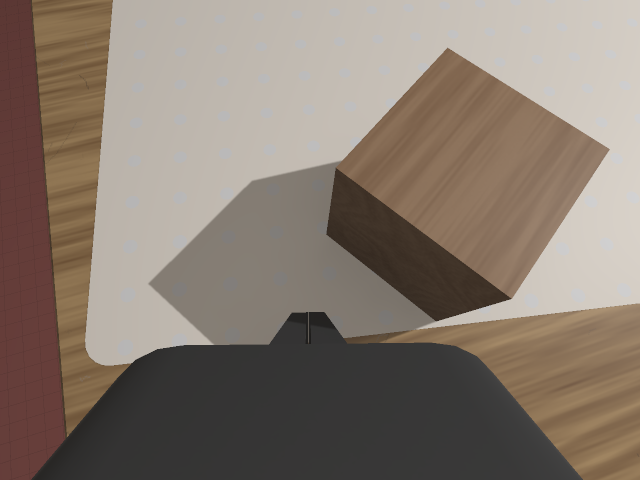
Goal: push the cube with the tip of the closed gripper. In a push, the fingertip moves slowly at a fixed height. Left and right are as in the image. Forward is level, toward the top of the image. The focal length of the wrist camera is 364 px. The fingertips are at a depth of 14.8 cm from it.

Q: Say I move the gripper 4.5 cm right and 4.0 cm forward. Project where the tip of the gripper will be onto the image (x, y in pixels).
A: (411, 232)

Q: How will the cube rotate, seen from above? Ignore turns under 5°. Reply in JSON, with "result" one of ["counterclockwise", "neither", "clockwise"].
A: {"result": "neither"}
